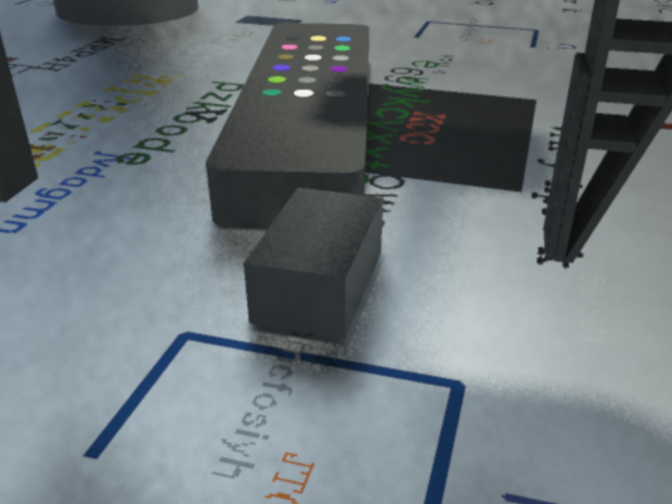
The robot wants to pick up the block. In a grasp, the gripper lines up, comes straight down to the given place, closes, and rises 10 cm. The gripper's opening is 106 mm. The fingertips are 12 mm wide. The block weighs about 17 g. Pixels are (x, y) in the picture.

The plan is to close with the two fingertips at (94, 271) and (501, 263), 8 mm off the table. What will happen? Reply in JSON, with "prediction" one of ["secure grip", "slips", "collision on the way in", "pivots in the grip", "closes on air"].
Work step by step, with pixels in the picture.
Way in: clear.
The fingers overlap it by 9 mm from their tips.
Width at the pads: 28 mm
Once gripped, the pads press on it about 10° from head-on.
Weight: about 17 g
Center of mass: (319, 257), 4 mm horizontally from the middle of where it's gripped
The pads can hold that.
Answer: {"prediction": "secure grip"}
